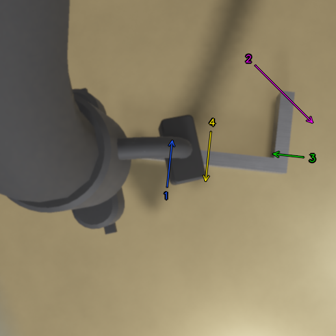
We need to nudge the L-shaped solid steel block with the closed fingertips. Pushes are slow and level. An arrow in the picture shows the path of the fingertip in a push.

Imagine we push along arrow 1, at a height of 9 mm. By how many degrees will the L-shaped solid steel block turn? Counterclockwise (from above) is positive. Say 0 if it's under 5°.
-16
